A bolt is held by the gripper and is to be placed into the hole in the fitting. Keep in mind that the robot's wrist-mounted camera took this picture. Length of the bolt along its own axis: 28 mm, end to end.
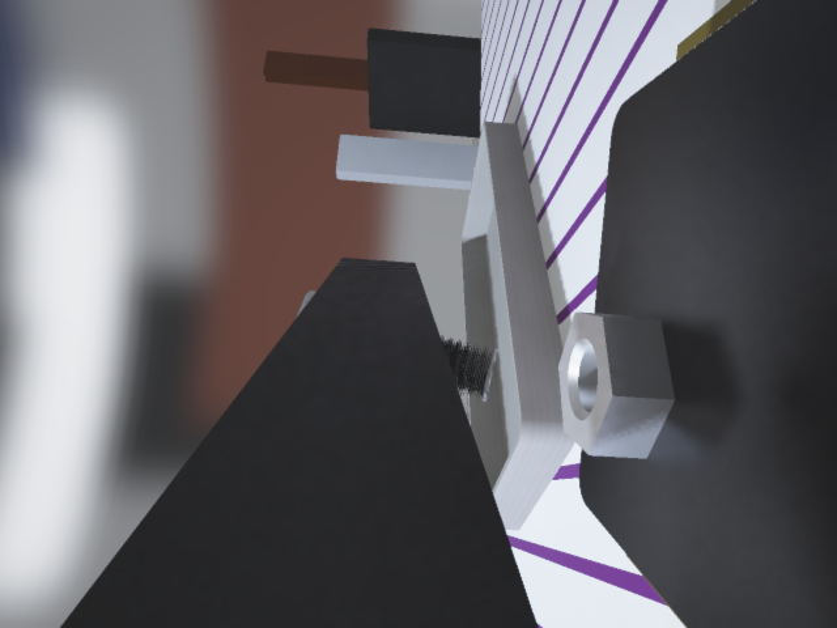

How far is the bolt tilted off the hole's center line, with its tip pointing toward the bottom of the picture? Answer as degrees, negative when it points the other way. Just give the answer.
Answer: 10.0
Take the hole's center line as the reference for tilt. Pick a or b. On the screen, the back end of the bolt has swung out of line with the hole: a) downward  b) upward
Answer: b
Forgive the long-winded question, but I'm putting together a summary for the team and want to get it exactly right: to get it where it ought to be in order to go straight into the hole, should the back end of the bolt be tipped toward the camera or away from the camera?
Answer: Toward
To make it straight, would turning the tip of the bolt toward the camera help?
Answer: No
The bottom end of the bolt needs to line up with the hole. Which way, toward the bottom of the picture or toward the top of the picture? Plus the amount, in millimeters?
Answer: up, 0.3 mm
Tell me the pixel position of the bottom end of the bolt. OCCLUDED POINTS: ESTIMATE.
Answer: [492, 375]
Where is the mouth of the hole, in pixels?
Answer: [581, 379]
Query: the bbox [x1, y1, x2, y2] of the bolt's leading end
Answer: [485, 348, 498, 402]
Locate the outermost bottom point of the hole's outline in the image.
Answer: [580, 411]
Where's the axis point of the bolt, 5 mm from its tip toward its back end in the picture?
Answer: [457, 366]
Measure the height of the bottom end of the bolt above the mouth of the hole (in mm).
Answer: 12.7 mm
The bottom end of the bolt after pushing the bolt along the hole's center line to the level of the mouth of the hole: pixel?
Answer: [580, 380]
